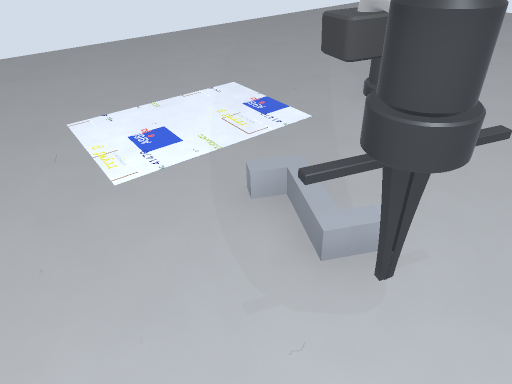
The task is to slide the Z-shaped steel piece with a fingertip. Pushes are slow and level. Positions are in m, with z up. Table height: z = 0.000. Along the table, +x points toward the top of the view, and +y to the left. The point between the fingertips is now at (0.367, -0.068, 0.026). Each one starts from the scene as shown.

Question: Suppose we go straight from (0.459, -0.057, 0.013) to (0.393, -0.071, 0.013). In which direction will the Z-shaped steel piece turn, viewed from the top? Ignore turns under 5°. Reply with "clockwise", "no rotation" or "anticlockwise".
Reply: clockwise

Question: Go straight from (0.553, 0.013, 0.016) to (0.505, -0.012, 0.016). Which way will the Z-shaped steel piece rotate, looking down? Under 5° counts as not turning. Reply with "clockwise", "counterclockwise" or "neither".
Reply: neither

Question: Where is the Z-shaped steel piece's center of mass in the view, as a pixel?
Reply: (310, 201)

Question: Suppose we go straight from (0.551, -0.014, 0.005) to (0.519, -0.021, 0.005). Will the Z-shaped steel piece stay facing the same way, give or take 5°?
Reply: Yes.

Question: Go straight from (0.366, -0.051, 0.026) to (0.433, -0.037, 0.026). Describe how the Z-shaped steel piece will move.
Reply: It slides along with almost no turn.

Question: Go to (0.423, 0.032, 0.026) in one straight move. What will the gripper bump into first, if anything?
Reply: Nothing

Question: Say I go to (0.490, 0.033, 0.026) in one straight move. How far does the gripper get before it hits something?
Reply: About 0.052 m

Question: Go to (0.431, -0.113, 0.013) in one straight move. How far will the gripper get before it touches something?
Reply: All the way

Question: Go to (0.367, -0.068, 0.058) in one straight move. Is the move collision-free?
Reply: Yes.
